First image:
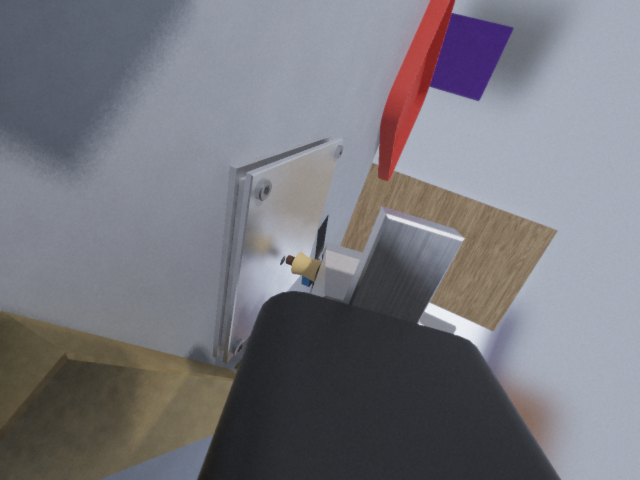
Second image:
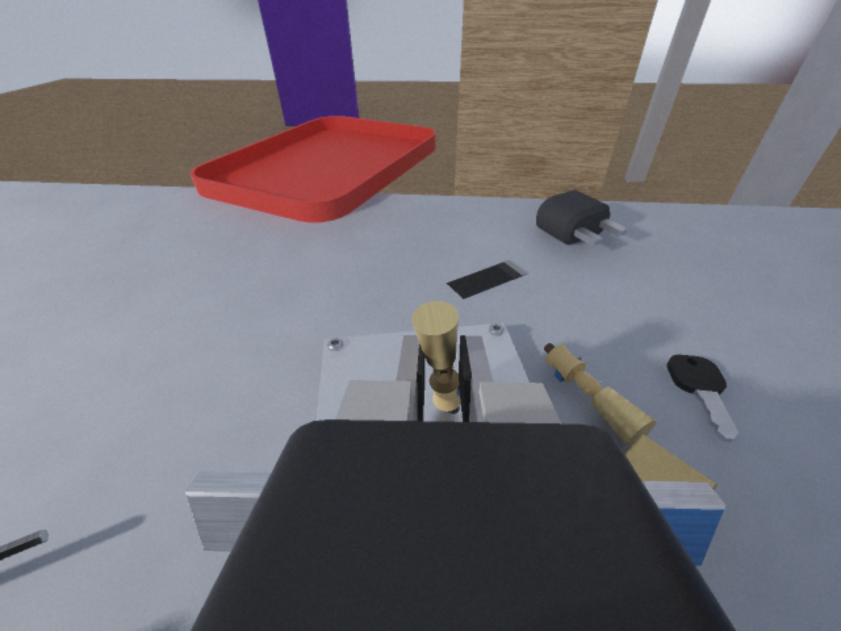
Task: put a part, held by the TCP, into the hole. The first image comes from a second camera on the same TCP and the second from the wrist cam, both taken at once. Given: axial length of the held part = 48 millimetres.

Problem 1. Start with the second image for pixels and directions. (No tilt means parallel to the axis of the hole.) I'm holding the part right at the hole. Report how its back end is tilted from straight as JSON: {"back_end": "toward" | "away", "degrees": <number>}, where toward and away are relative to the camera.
{"back_end": "toward", "degrees": 7}
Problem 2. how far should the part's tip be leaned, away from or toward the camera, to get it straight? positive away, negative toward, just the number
-7°
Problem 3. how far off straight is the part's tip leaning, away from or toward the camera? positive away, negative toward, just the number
+7°
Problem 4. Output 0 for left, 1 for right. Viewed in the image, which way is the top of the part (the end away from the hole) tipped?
0
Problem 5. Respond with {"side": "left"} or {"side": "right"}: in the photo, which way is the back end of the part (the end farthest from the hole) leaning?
{"side": "left"}
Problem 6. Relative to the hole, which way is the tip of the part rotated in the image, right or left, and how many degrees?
Right, 6 degrees
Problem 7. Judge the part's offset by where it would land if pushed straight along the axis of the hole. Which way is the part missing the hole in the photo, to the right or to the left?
It's missing it to the left.
